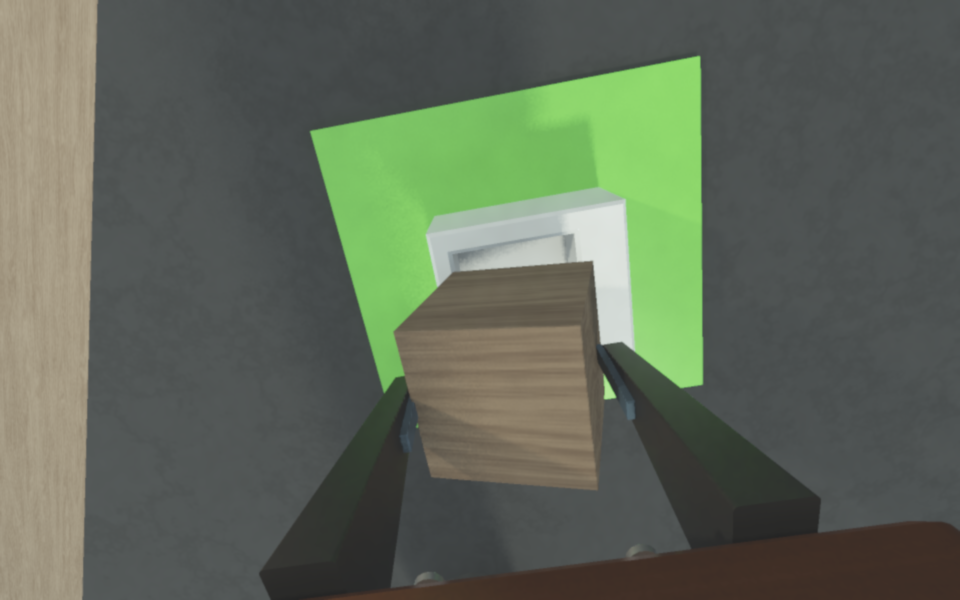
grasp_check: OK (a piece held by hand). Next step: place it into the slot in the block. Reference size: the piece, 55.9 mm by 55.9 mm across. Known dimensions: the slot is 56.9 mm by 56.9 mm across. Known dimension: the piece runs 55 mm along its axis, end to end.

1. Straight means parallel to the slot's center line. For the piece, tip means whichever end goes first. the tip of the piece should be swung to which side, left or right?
left

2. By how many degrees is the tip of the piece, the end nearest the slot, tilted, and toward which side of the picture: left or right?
17° to the right

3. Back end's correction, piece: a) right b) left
a
